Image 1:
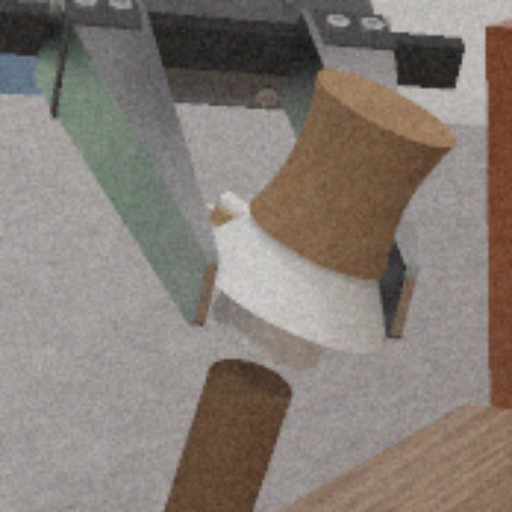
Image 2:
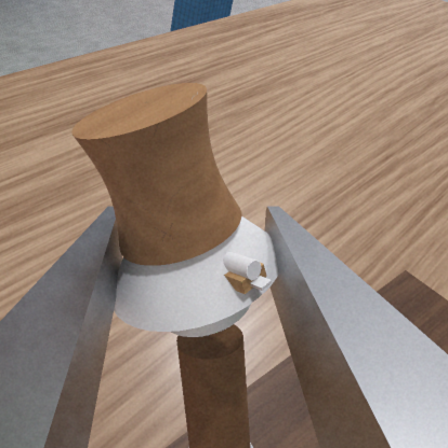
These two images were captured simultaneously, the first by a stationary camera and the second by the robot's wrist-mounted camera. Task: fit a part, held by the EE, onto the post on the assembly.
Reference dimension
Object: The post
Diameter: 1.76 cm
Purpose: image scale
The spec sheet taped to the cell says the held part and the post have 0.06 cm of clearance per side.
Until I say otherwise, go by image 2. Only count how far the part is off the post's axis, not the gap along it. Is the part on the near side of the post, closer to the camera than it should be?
Yes

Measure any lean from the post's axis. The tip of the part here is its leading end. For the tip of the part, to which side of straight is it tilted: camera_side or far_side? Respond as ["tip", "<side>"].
["tip", "far_side"]

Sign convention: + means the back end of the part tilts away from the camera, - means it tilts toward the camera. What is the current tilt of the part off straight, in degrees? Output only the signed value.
-4

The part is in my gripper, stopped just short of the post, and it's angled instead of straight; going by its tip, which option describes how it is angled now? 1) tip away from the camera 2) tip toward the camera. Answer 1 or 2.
1

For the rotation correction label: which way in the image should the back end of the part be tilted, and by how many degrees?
Right, 11°
